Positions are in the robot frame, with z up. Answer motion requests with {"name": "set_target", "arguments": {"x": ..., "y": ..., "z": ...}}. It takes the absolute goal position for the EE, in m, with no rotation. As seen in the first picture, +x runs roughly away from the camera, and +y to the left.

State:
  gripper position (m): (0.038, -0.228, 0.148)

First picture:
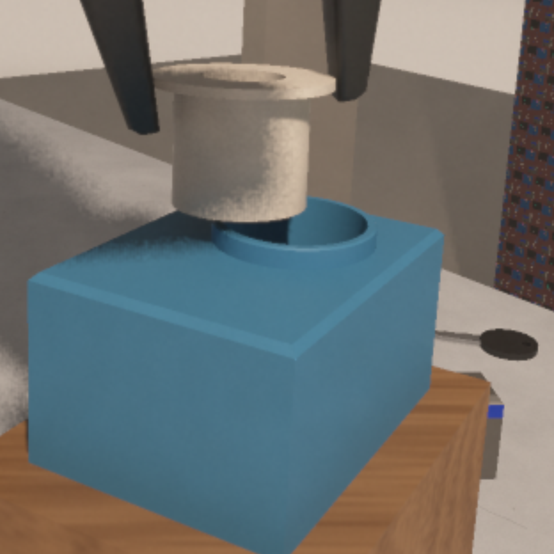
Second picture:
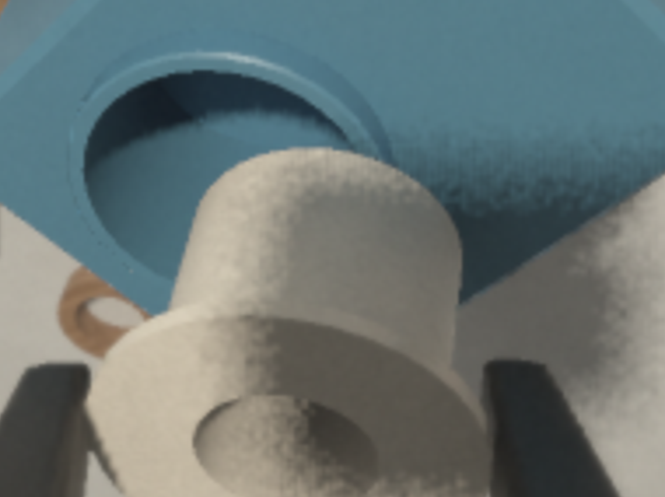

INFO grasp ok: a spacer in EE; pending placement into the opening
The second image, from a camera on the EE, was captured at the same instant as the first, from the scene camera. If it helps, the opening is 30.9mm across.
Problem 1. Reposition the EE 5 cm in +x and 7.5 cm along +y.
{"name": "set_target", "arguments": {"x": 0.088, "y": -0.153, "z": 0.148}}
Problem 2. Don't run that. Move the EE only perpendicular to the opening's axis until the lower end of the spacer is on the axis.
{"name": "set_target", "arguments": {"x": 0.037, "y": -0.240, "z": 0.148}}
